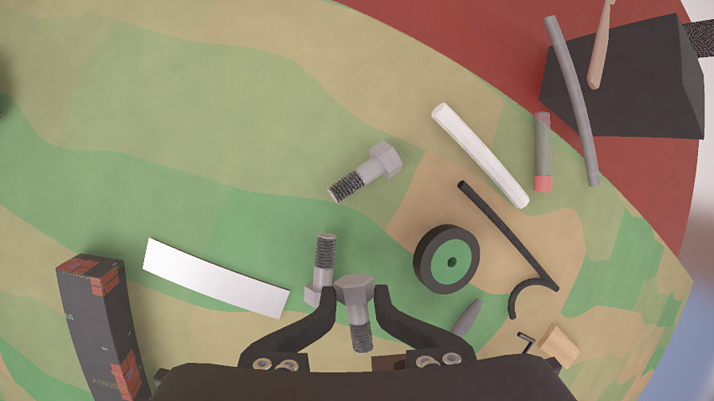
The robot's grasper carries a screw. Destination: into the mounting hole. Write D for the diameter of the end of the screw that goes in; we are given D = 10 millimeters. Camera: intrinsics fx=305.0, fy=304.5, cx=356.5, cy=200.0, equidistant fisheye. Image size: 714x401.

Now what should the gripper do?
Tilt the screw's tail end 5° to the right and 5° toward the viewer, pivoting on its tip. Move the screw 19 mm to the right and 14 mm toward the viewer. Then guide it straight in.

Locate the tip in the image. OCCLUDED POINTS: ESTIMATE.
(363, 348)

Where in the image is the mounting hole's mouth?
(404, 366)

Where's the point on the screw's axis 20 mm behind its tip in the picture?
(358, 313)

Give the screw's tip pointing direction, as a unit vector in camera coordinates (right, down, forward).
[0.13, 0.99, 0.09]

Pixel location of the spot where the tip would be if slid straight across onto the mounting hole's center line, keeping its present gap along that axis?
(404, 365)

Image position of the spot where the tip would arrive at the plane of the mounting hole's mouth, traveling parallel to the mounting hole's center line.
(363, 349)
